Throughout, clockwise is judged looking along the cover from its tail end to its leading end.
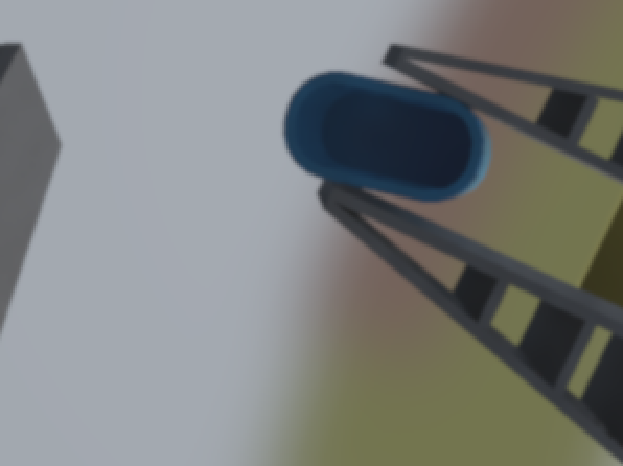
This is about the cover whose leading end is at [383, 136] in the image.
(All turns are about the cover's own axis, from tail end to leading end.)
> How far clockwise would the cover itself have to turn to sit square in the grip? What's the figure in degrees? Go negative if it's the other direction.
-13
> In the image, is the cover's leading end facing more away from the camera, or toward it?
toward
